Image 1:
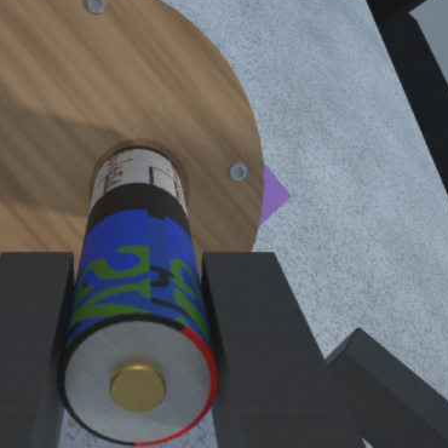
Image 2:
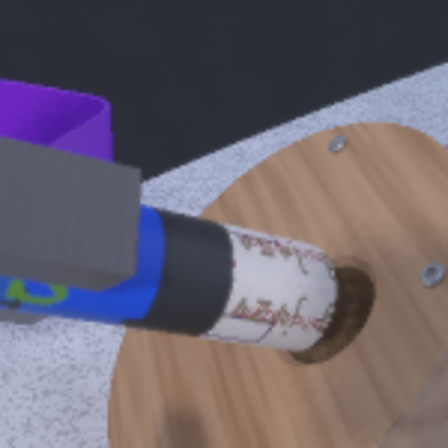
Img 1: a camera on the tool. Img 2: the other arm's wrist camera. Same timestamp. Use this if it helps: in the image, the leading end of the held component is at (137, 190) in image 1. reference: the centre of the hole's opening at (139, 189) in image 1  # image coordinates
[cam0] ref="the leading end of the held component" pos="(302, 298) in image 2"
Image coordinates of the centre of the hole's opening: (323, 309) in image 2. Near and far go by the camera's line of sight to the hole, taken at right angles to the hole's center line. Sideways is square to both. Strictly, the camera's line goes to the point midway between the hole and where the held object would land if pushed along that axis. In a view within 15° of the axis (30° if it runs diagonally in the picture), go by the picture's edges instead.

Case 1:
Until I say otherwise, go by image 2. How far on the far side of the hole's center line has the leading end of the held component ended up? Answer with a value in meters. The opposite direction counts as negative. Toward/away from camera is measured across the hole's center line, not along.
+0.0011
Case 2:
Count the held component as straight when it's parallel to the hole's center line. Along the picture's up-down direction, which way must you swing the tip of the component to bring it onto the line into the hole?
Downward
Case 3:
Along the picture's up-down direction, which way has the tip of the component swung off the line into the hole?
Upward
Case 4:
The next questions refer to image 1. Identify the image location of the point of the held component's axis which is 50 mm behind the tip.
(137, 301)
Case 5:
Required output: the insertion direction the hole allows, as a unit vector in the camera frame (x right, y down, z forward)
[-0.17, 0.04, 0.98]
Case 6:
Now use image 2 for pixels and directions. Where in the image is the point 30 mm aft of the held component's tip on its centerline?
(168, 272)
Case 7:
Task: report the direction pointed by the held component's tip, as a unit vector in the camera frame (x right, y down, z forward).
[0.82, 0.12, 0.56]
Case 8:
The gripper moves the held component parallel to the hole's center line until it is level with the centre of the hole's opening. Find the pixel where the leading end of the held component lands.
(317, 310)
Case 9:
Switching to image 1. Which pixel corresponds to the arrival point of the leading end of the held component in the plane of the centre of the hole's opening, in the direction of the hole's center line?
(134, 190)
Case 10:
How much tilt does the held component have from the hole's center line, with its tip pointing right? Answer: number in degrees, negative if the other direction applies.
+9
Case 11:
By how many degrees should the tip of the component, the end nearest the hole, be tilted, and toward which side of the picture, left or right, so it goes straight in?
9° to the left
